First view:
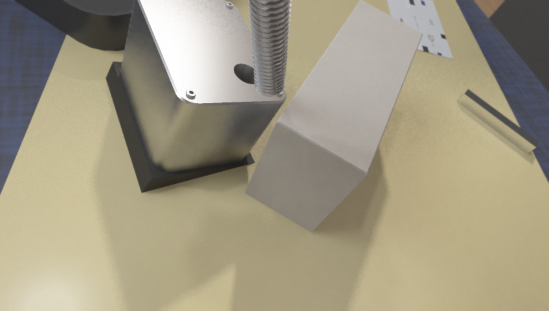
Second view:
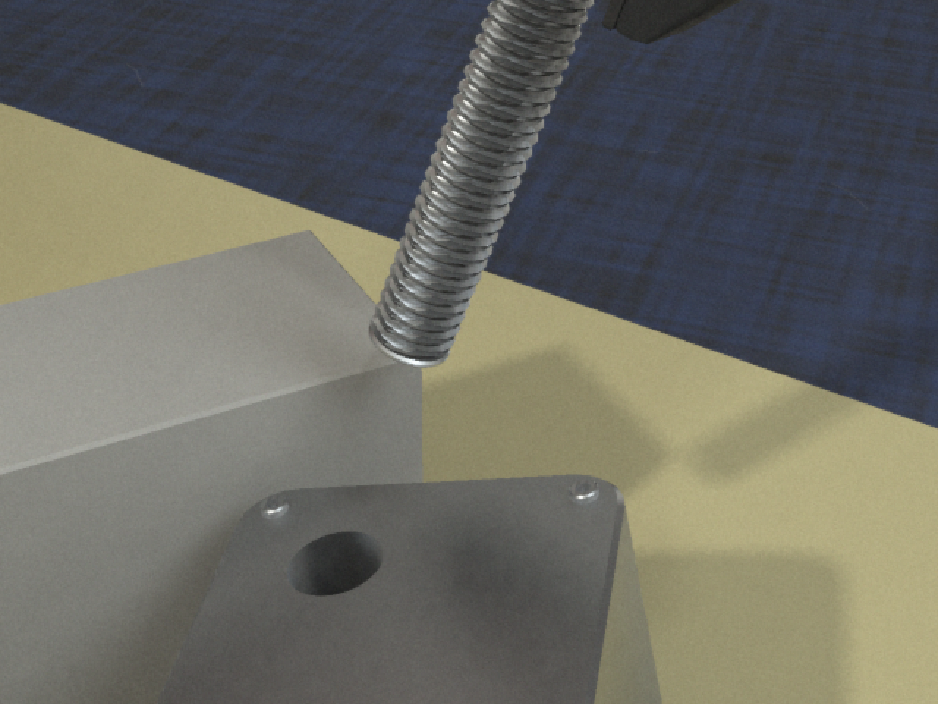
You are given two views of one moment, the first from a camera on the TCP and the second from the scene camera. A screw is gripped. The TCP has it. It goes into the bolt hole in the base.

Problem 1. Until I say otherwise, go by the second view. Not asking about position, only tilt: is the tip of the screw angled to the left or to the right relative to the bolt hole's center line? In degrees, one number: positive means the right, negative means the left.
-30
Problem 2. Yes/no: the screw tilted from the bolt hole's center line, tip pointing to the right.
No
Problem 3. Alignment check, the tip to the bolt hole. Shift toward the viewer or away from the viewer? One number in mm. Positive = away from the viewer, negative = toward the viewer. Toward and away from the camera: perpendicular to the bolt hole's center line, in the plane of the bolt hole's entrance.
-19.0
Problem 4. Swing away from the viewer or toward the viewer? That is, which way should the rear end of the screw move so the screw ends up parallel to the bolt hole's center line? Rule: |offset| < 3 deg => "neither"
Away
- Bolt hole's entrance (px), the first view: (246, 73)
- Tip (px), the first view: (269, 84)
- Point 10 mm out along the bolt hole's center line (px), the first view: (255, 57)
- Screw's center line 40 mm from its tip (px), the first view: (269, 5)
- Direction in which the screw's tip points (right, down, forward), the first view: [0.00, 0.37, 0.93]
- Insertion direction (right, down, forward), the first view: [-0.43, 0.57, 0.70]
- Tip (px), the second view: (407, 343)
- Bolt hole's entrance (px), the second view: (335, 563)
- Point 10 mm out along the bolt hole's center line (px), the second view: (317, 503)
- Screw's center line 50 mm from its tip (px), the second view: (535, 17)
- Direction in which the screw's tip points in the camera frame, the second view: [-0.33, 0.79, 0.51]
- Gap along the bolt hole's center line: 18.3 mm
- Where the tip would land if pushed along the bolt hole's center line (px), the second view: (434, 450)
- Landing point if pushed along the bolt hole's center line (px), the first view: (251, 114)
